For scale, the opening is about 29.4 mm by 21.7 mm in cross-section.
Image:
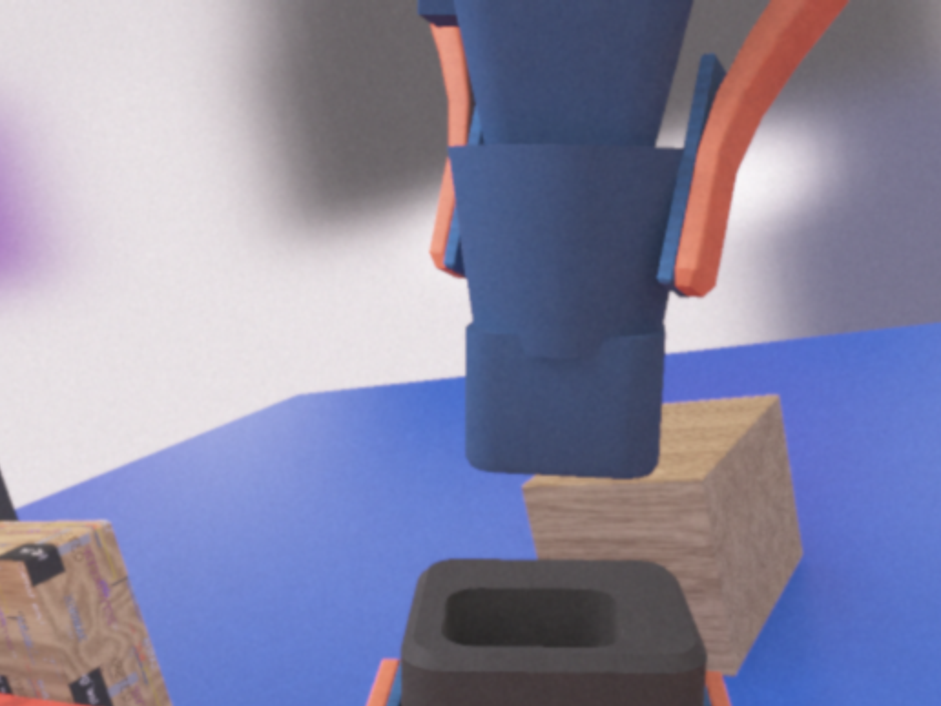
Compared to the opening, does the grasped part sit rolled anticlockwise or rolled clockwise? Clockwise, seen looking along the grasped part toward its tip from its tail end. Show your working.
Across its tip, its midline runs from [475, 452] to [653, 461]
Matched to the opening, that would run from [474, 455] to [652, 457]
So it's rolled about 7° clockwise
So: Clockwise

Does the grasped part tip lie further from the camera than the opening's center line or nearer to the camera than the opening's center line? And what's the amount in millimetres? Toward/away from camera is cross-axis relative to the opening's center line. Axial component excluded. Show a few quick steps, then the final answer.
Tip at [563, 456], opening at [531, 615]
Gap along the axis ≈ 28.9 mm
Pushed straight in, it lands at [559, 628]
Its miss has a component of 11.7 px nearer to the camera
Scale that way ≈ 2.77 px/mm
Offset = 11.7 / 2.77 = 4.2 mm
So: Nearer, 4.2 mm

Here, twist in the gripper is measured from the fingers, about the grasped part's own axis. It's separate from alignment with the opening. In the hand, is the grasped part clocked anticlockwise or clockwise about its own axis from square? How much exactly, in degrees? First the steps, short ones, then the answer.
Across its tip, its midline runs from [475, 452] to [653, 461]
Square in the fingers, that would run from [489, 443] to [645, 471]
So it's rolled about 24° anticlockwise
So: Anticlockwise, 24 degrees

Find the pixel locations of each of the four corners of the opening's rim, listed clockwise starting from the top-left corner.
[448, 587], [613, 589], [627, 648], [438, 646]

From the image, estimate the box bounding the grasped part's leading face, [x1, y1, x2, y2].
[464, 435, 654, 481]

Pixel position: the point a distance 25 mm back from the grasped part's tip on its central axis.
[568, 293]

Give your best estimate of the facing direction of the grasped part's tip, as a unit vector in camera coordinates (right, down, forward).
[-0.01, 0.96, 0.27]

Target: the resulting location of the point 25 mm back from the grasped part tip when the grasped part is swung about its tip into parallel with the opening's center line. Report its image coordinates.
[568, 293]

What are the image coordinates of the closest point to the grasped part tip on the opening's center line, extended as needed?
[535, 448]

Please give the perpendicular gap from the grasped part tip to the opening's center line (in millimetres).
6.2 mm
